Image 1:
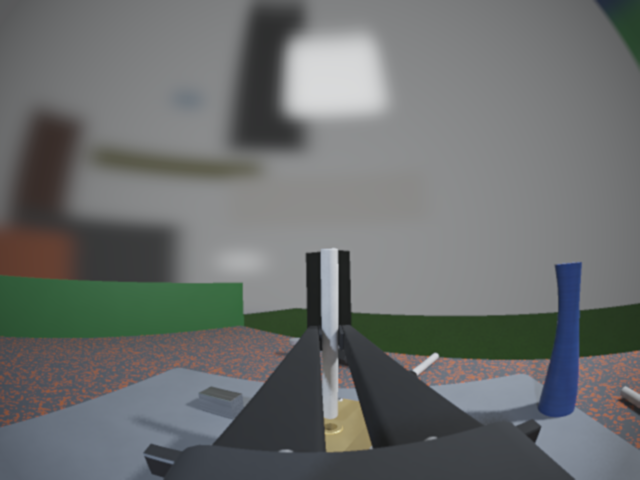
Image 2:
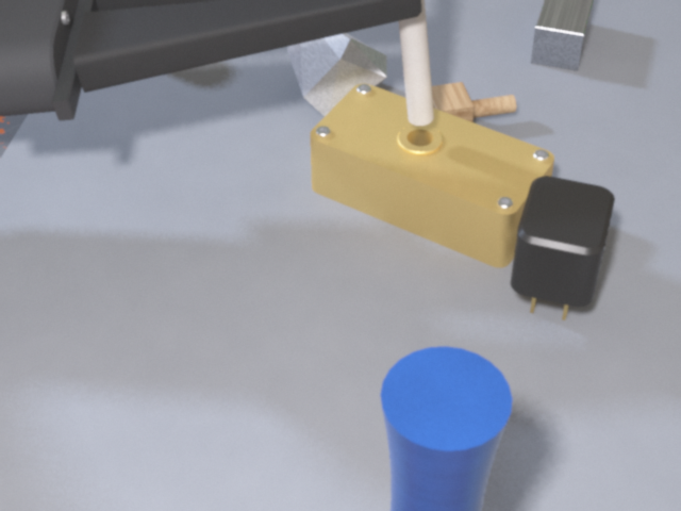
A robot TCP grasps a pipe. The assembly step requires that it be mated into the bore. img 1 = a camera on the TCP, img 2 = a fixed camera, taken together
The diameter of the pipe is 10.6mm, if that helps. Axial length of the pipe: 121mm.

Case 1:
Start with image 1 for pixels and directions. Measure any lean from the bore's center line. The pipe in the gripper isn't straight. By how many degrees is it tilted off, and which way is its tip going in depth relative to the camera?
6°, tip away from the camera
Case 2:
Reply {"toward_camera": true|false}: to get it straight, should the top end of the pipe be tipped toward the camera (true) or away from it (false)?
{"toward_camera": false}
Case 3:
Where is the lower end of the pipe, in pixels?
(330, 414)
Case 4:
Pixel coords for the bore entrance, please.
(330, 426)
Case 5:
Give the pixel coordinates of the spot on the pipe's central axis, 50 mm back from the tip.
(330, 355)
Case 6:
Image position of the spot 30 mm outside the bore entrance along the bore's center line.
(329, 392)
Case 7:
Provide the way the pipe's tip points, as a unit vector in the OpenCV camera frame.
[0.02, 1.00, -0.01]
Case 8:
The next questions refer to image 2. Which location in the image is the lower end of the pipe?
(421, 117)
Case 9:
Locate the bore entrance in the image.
(420, 137)
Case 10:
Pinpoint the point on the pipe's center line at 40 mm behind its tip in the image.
(413, 37)
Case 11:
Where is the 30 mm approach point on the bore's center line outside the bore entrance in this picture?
(423, 80)
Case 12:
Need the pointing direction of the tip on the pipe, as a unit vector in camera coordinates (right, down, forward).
[0.12, 0.69, 0.71]
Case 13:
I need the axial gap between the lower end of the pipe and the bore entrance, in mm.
10.9 mm
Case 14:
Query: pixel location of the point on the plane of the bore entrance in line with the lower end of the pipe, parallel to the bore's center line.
(419, 137)
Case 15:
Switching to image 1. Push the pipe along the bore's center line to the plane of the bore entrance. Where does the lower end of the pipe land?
(330, 426)
